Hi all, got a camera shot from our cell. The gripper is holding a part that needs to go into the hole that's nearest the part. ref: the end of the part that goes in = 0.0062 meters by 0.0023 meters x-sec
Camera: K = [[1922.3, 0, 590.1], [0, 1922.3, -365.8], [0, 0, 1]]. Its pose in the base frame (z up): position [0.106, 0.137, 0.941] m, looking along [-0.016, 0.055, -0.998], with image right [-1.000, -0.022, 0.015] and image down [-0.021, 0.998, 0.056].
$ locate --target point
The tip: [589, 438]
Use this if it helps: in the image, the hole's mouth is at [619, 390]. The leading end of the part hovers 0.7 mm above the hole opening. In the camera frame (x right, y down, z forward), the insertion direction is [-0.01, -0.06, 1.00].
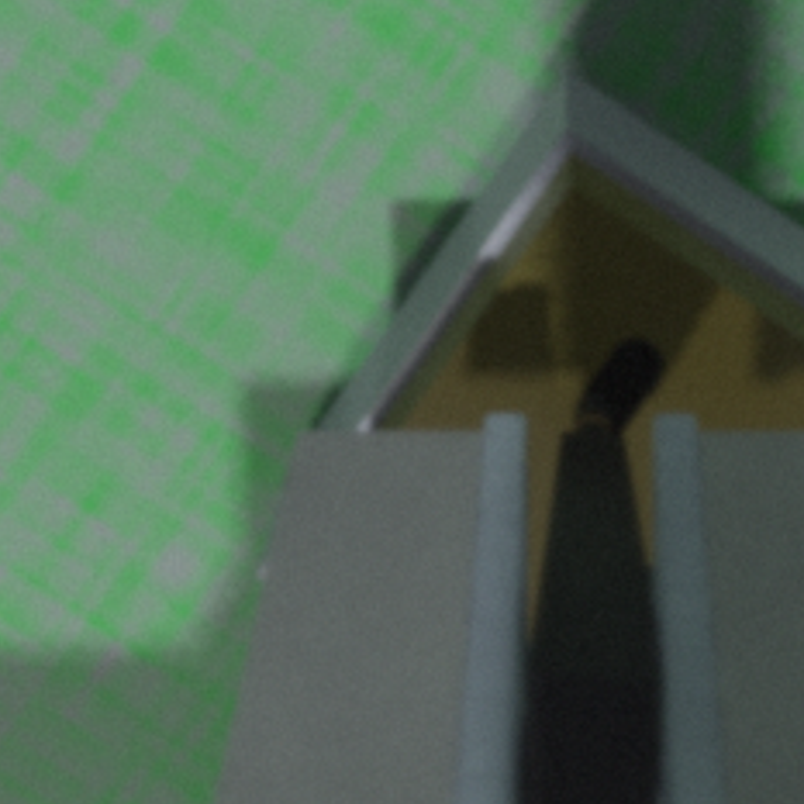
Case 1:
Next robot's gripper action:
Swing the part's back end 2 degrees farther from the camera, pivoting on its tip. Roll it 29 degrees clockwise, as seen from its back end. Shift the part 2.1 mm right and 2.8 mm closer to the camera. Then guide it straight in.
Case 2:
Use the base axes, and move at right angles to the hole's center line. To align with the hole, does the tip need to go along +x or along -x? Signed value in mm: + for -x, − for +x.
+1.9
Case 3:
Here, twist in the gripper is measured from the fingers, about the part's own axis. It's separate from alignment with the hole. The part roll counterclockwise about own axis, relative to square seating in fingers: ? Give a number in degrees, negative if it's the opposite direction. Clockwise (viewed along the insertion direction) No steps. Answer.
-5
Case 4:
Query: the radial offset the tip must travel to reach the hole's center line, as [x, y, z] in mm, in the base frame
[-1.9, -2.9, 0.0]
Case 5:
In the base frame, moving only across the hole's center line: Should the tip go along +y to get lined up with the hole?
no
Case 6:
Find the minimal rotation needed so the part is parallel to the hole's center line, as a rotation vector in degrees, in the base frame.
[-2, -1, 0]
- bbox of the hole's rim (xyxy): [579, 343, 659, 436]
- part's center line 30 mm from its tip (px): [589, 702]
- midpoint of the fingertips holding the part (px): [590, 586]
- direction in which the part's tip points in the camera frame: [0.00, -0.02, 1.00]
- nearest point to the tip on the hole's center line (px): [619, 395]
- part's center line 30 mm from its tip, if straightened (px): [597, 724]
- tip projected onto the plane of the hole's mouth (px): [589, 432]
